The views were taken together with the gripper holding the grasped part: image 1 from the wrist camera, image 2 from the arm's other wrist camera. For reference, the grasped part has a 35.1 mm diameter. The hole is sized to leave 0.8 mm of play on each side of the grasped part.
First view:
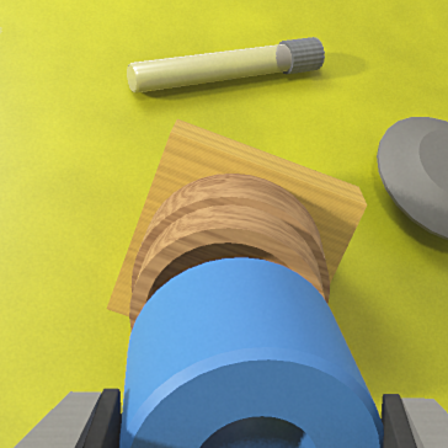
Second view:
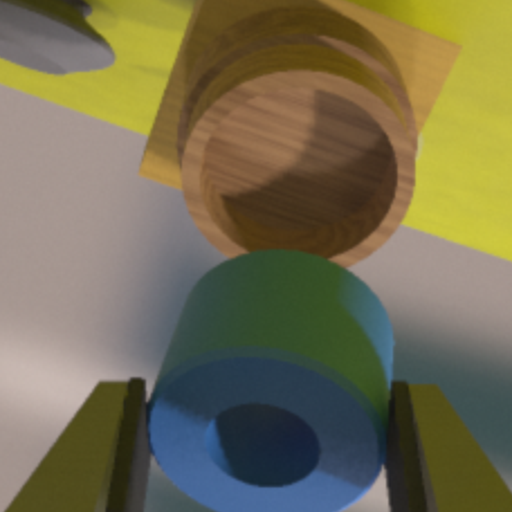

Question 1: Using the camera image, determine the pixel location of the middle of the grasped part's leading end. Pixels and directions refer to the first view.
(234, 353)

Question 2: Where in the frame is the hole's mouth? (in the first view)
(228, 319)

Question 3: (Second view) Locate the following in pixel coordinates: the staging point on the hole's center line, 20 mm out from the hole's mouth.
(301, 237)

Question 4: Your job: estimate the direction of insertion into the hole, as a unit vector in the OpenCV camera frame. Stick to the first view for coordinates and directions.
[0.02, -0.29, 0.96]

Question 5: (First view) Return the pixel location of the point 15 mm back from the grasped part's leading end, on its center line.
(245, 414)

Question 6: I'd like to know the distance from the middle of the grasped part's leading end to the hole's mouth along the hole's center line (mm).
32

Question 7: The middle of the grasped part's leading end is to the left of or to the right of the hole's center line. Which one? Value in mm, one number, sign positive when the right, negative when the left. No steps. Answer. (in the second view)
-3

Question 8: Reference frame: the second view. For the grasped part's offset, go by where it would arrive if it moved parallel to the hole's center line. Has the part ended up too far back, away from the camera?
Yes

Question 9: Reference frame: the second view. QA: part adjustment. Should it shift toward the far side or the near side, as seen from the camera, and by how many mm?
Near side, 13 mm

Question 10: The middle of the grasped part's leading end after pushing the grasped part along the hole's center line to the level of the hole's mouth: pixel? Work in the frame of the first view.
(239, 266)

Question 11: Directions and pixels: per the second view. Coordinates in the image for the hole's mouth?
(298, 179)

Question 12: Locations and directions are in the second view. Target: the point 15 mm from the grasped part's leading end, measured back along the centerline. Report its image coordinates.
(272, 399)

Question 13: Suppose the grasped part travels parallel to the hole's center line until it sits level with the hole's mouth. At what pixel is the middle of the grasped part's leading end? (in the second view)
(284, 238)

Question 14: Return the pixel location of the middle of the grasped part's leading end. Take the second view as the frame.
(285, 340)

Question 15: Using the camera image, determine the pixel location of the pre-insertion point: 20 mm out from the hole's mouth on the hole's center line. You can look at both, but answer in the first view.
(223, 375)
